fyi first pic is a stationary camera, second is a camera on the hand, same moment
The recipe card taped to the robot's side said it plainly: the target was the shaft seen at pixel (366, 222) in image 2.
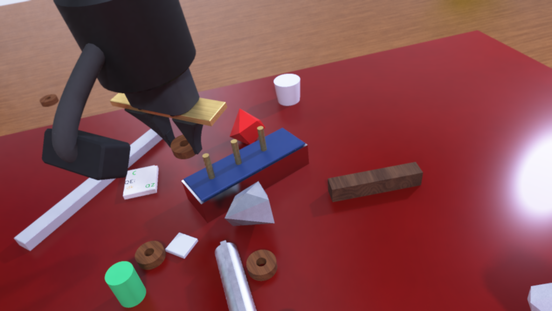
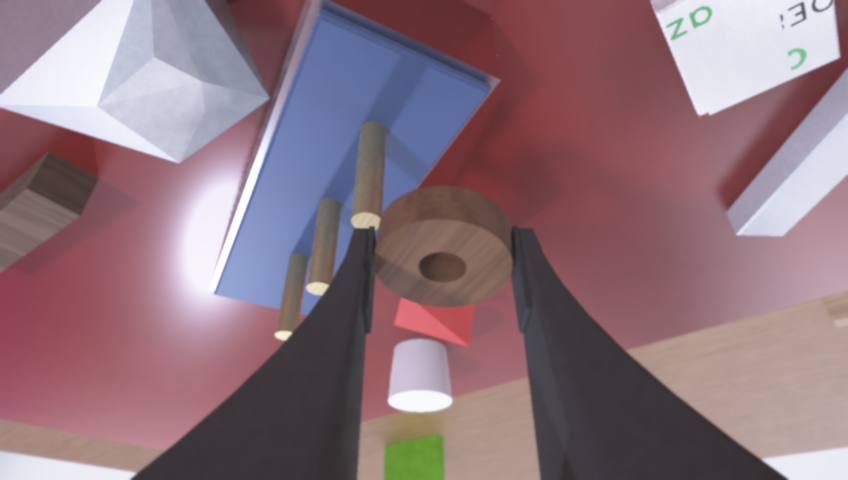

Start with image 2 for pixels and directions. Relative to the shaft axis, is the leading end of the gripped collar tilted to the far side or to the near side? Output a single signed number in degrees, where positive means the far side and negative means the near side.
6.1
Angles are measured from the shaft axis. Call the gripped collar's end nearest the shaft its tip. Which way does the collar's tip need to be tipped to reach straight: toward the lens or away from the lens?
Toward the lens, by 6.1°.
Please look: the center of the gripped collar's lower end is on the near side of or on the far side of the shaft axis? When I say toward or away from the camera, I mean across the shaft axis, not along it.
Near side
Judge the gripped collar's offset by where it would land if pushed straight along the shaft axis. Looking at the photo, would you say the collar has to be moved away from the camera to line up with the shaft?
Yes
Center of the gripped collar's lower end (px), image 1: [186, 149]
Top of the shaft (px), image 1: [205, 155]
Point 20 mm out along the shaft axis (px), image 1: [200, 137]
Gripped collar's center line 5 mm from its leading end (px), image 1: [185, 145]
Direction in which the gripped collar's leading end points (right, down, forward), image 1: [0.10, 0.69, 0.72]
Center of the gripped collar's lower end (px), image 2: [443, 233]
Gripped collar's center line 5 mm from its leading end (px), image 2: [443, 253]
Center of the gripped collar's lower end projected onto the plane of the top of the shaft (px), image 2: [442, 204]
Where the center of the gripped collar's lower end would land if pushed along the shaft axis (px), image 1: [188, 155]
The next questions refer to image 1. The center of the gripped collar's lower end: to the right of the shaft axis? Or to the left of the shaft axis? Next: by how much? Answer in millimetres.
14.9 mm left
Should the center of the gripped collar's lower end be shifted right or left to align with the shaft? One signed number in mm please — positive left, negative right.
-14.9
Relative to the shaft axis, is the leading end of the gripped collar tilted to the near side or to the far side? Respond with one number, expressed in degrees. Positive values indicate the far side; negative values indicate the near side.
7.1
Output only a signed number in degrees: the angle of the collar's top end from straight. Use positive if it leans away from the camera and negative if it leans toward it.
-7.1
